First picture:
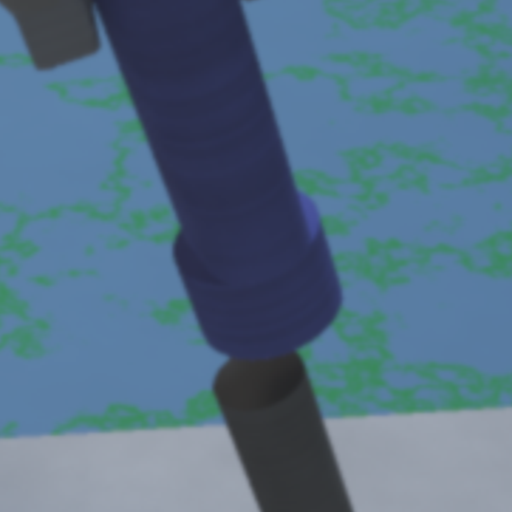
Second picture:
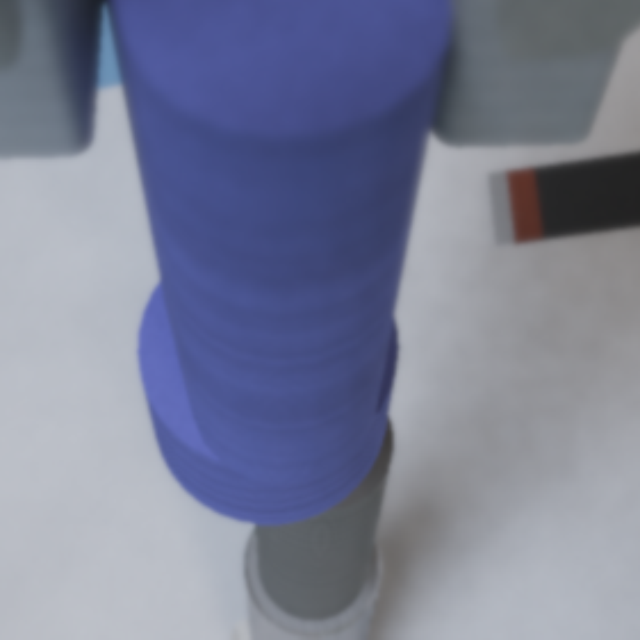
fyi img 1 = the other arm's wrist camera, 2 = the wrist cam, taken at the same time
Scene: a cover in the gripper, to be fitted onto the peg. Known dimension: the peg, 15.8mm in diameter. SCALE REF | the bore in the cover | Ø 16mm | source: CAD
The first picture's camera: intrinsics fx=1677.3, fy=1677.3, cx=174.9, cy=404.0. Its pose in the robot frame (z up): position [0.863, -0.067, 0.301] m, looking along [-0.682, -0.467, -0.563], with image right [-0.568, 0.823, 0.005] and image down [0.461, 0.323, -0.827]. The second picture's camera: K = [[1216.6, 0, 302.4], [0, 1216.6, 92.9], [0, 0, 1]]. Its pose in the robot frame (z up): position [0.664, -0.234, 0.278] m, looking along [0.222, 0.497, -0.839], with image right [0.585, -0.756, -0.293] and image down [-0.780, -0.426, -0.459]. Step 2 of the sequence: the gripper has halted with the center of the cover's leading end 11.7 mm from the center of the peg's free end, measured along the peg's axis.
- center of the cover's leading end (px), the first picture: (271, 310)
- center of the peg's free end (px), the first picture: (258, 376)
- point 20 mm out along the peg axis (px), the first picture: (225, 285)
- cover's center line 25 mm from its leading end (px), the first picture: (229, 187)
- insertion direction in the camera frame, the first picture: [0.29, 0.70, 0.65]
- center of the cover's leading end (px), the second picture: (270, 406)
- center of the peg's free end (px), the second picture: (322, 437)
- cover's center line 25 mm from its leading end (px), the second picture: (267, 294)
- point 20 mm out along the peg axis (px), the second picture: (327, 363)
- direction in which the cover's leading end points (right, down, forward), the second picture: [-0.01, 0.58, 0.81]
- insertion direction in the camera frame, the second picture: [-0.01, 0.58, 0.81]
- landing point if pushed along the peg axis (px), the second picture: (271, 447)
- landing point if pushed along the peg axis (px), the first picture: (289, 363)
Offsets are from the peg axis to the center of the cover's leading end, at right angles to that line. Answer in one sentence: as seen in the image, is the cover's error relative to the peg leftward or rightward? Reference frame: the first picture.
Its error is rightward.
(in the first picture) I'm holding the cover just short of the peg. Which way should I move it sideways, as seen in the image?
Left.
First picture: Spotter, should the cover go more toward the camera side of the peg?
Yes
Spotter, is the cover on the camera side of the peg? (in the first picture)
No
